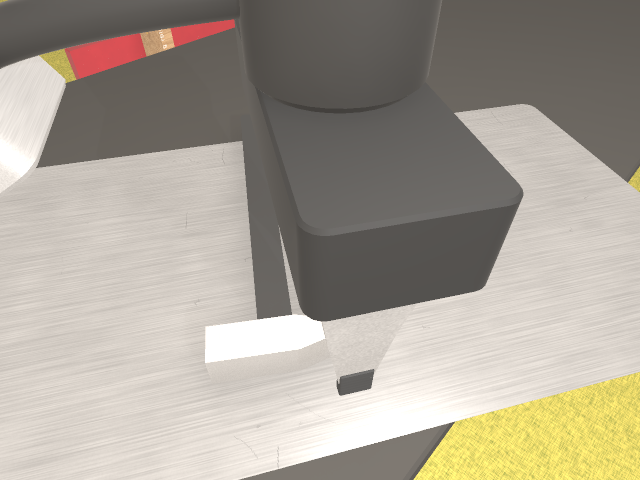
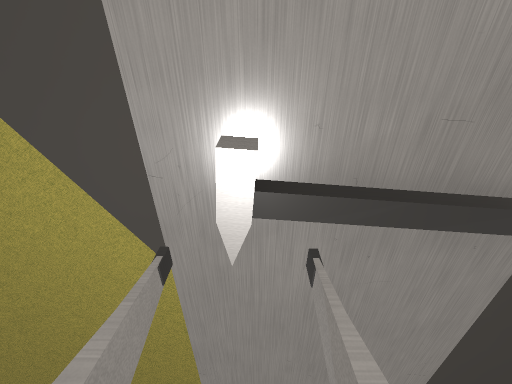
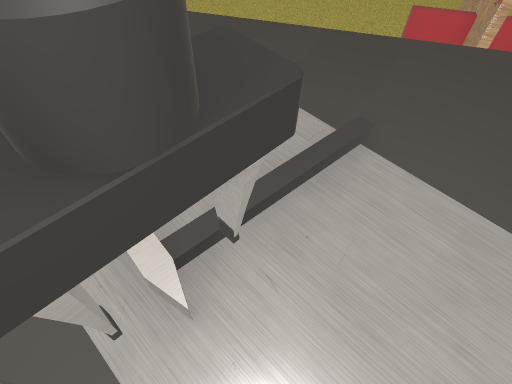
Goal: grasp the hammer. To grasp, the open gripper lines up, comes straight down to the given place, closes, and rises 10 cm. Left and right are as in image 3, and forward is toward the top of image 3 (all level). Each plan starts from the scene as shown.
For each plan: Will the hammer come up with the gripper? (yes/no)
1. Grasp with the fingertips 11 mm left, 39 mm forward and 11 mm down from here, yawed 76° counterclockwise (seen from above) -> no
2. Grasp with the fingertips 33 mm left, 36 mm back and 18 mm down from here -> no
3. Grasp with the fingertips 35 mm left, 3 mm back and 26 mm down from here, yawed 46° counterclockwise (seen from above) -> no
